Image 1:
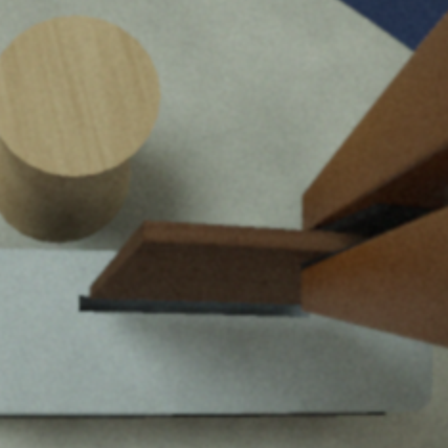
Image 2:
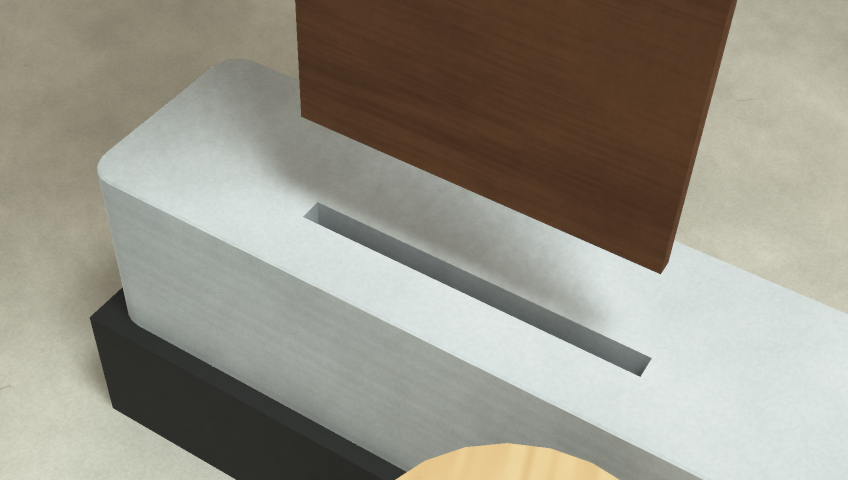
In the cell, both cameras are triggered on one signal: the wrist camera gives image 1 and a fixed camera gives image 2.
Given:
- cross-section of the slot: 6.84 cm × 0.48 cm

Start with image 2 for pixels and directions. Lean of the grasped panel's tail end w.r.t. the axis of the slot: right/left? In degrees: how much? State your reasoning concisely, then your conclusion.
Leading end at (474, 186)
30 mm back along its center line: (487, 33)
If it were straight, that would be at (487, 33)
The difference has a component of 0.0 px left
At about 6.97 px/mm, that's 0.0 / 6.97 = 0.0 mm
Its tail end leans asin(0.0 / 30) = 0° that way
So: 0 degrees

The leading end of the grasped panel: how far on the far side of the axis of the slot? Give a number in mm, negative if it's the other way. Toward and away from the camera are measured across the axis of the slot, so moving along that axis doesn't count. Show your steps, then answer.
Image 2: leading end at (474, 186), slot at (468, 283)
Image 1: leading end at (218, 296), slot at (197, 306)
Let g be the gap along the axis, d the offset away from image 2's camera, and s the offset to the right in image 2
s ≈ -0.5 mm
In image 2 it looks 15.8 mm out along the axis: 0.68 g + 0.74 d = 15.8
In image 1 it looks -0.8 mm across the axis (down is positive): 0.99 d + 0.12 s = -0.8
Solving: g = 24.0 mm, d = -0.7 mm
So: -0.7

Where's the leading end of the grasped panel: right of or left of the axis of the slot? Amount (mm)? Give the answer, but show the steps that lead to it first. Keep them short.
Leading end at (474, 186), slot at (468, 283)
Gap along the axis ≈ 24.1 mm
Pushed straight in, it lands at (465, 286)
Its miss has a component of 2.7 px left
Scale that way ≈ 5.68 px/mm
Offset = 2.7 / 5.68 = 0.5 mm
So: Left, 0.5 mm

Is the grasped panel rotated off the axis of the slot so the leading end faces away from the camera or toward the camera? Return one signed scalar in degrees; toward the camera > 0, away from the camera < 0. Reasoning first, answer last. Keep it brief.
If it were straight, the grasped panel would be seen about 47° from end-on
It's seen about 47° from end-on
Its tail end leans 47 - 47 = 0°
So: 0
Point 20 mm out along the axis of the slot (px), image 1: (214, 301)
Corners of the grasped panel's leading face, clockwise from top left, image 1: (88, 287), (339, 295), (339, 306), (88, 298)
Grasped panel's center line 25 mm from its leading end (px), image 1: (246, 287)
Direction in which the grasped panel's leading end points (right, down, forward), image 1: [-0.30, -0.02, 0.95]
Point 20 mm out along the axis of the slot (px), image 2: (476, 202)
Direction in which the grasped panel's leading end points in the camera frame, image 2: [-0.03, 0.70, 0.71]
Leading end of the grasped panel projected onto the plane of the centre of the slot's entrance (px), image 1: (198, 303)
